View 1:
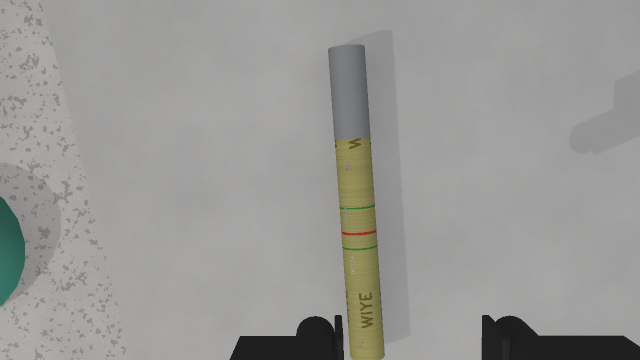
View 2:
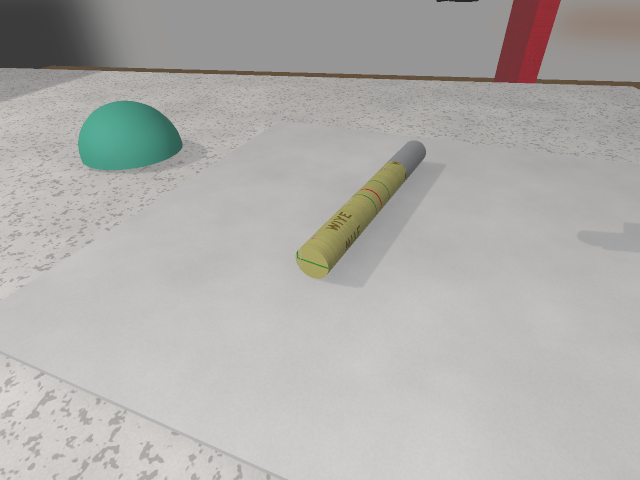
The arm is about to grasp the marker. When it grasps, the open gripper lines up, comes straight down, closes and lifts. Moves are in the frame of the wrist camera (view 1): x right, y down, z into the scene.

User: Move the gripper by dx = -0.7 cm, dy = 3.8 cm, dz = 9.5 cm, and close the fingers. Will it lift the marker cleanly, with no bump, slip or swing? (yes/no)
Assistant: yes

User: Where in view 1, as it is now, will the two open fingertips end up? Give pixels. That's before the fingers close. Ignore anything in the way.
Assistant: (317, 355) and (399, 355)

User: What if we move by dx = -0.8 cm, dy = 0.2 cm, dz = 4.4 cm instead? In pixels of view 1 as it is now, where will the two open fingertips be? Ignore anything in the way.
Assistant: (313, 303) and (418, 303)

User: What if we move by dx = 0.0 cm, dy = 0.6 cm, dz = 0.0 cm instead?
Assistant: (341, 358) and (481, 358)

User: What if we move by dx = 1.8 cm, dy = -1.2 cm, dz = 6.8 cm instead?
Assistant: (379, 255) and (472, 254)
